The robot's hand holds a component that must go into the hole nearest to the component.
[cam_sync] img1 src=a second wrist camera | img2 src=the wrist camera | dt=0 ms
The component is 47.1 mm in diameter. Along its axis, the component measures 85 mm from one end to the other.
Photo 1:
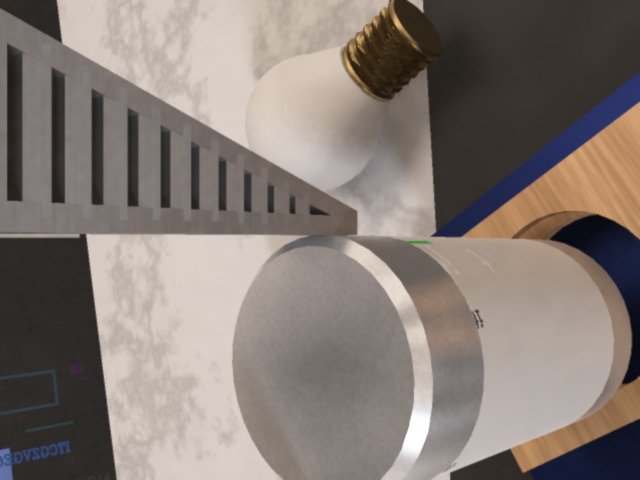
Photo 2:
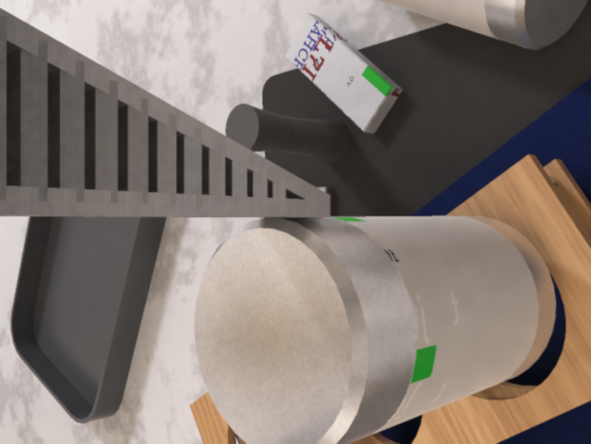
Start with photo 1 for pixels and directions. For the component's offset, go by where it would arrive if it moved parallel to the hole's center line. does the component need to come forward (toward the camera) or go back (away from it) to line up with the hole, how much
forward, 4.5 mm
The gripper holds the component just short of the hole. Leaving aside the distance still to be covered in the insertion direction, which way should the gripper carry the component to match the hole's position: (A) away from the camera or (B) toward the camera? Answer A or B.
B
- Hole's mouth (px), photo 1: (570, 303)
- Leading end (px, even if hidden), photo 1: (541, 331)
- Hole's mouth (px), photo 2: (483, 317)
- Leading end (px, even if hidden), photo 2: (476, 298)
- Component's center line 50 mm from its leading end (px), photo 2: (371, 318)
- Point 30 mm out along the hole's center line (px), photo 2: (430, 328)
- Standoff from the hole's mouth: 10.5 mm
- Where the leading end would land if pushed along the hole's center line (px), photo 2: (493, 295)
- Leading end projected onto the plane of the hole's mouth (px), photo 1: (559, 327)
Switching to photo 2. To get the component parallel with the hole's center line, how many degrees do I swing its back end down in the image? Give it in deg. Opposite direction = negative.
-1
